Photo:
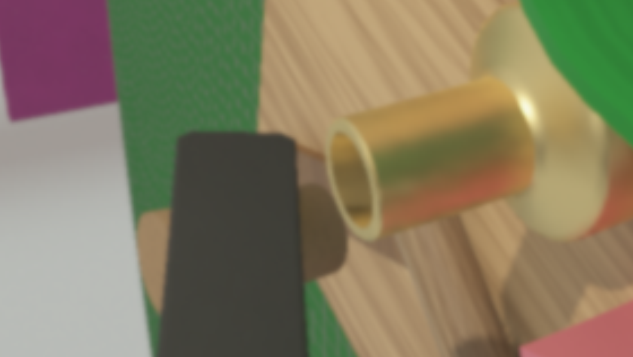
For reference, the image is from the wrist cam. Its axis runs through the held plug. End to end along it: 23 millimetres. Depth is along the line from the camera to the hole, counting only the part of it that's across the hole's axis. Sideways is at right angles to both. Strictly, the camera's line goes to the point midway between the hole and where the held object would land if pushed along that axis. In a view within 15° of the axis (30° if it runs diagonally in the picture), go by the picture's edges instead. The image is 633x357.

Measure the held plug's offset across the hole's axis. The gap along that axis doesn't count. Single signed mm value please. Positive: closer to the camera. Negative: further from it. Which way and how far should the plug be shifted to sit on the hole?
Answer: -3

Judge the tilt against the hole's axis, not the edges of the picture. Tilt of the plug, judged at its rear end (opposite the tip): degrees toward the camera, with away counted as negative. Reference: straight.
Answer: 11°

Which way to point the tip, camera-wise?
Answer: Toward the camera.

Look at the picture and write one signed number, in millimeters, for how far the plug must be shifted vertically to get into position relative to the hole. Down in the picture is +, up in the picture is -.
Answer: -5 mm

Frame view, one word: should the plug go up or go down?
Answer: up
